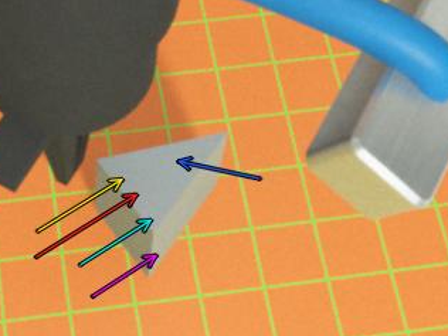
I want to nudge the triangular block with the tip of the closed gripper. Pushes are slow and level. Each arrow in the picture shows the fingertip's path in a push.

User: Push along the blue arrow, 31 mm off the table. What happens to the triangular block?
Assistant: It slides, and turns counterclockwise by about 25° (seen from above).
